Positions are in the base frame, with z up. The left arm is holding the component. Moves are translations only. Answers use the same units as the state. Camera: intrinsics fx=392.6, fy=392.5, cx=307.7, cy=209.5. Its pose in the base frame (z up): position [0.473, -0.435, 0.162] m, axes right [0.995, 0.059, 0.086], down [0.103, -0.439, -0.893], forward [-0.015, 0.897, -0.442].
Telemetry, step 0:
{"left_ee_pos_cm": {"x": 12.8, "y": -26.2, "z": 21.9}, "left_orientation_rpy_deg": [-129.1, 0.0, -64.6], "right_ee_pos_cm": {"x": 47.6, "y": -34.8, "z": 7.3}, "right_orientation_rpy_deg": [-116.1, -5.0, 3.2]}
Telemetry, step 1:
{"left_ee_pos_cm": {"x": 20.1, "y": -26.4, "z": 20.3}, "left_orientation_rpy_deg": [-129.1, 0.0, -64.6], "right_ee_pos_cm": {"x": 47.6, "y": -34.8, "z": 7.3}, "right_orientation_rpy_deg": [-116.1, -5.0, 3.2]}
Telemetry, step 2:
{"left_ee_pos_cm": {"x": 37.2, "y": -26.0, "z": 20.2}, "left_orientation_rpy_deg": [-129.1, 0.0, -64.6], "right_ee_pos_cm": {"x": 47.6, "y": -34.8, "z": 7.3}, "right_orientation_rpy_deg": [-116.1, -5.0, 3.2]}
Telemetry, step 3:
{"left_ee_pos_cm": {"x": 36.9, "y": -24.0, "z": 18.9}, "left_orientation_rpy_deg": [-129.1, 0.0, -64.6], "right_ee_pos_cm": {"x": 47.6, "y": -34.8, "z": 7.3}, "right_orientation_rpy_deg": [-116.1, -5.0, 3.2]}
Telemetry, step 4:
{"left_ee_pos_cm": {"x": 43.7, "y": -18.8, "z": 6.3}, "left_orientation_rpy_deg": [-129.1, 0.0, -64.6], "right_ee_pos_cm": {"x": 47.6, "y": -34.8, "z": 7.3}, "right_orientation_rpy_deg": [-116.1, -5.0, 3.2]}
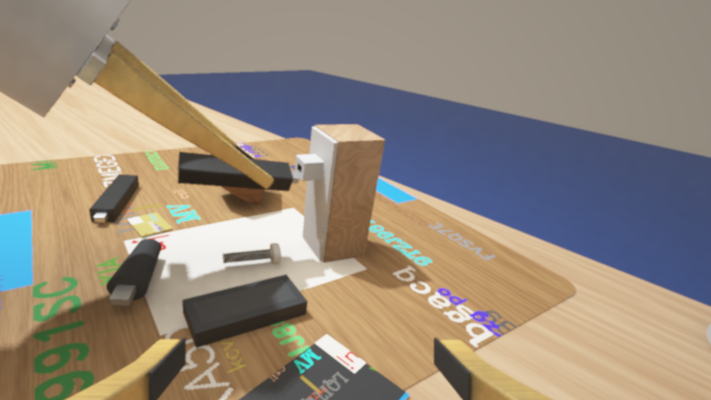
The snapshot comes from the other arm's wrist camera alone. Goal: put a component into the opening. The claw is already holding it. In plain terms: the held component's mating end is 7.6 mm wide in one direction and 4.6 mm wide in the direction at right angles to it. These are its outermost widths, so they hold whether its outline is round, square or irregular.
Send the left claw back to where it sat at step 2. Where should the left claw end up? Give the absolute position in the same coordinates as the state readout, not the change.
{"x": 37.2, "y": -26.0, "z": 20.2}
